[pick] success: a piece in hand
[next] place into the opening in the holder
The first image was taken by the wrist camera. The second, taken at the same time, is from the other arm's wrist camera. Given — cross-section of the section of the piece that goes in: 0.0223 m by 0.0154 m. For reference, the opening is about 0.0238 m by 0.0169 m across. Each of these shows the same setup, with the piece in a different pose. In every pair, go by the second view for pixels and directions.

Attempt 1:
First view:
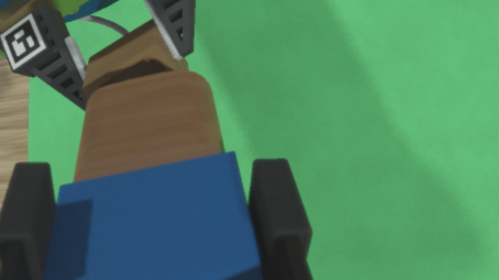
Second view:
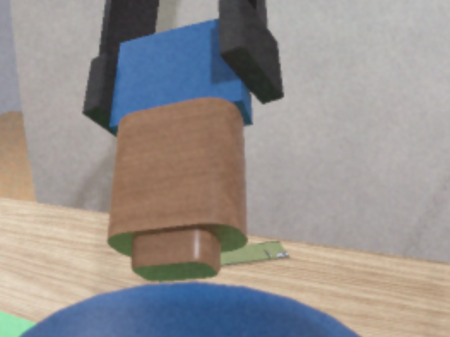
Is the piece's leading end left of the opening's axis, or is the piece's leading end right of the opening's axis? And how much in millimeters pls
left, 5.1 mm
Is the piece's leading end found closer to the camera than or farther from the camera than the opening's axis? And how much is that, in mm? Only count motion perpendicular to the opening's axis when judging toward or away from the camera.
closer, 0.2 mm
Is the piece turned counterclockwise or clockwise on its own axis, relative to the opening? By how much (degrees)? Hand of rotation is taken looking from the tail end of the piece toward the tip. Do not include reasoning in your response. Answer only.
clockwise, 20°
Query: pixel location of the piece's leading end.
(175, 272)
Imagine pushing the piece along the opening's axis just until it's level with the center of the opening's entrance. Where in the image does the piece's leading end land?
(174, 304)

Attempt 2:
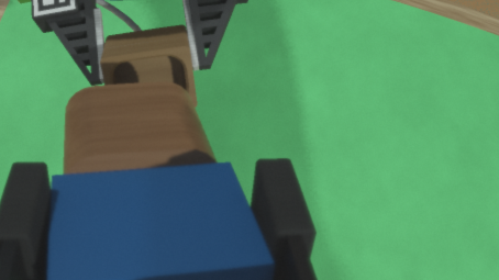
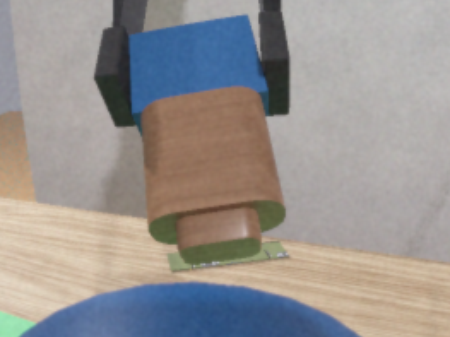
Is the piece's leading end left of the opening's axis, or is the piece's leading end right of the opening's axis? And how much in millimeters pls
right, 6.8 mm
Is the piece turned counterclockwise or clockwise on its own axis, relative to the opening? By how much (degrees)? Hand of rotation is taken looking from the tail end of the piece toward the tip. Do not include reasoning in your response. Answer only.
clockwise, 8°
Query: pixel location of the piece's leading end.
(221, 252)
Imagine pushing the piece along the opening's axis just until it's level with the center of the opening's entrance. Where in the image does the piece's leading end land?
(221, 305)

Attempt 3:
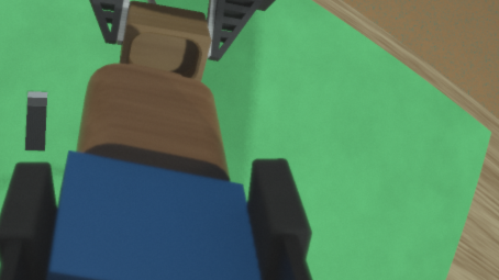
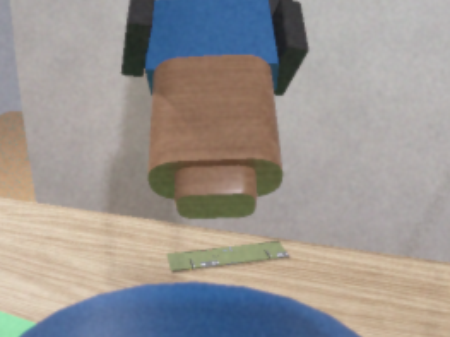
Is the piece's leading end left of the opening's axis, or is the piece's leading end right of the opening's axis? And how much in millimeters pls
right, 5.4 mm
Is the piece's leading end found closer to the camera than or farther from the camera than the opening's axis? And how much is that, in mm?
closer, 1.7 mm
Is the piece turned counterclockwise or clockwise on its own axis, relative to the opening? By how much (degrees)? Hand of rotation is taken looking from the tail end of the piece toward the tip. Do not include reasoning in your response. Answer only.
clockwise, 5°
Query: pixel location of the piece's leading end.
(216, 207)
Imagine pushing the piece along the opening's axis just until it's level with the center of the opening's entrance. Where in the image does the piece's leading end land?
(215, 304)

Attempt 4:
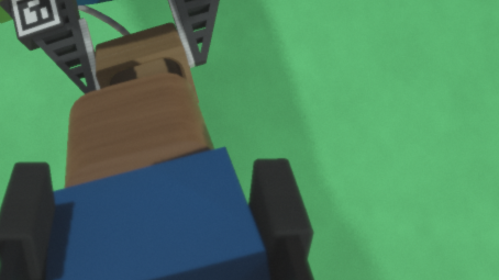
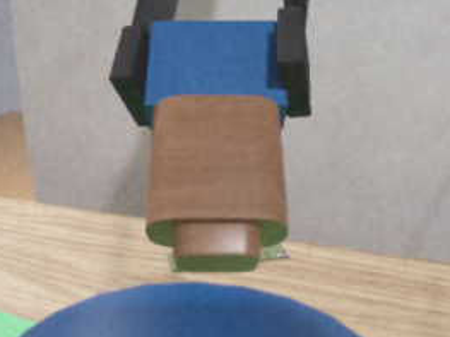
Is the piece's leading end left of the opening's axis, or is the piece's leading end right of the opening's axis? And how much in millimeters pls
right, 5.6 mm
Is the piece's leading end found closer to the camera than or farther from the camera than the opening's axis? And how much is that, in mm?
closer, 2.0 mm
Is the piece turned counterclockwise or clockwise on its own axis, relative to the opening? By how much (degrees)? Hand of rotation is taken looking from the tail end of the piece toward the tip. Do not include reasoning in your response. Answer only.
clockwise, 2°
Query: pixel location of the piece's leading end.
(216, 264)
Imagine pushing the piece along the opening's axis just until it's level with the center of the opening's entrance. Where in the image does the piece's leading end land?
(216, 303)
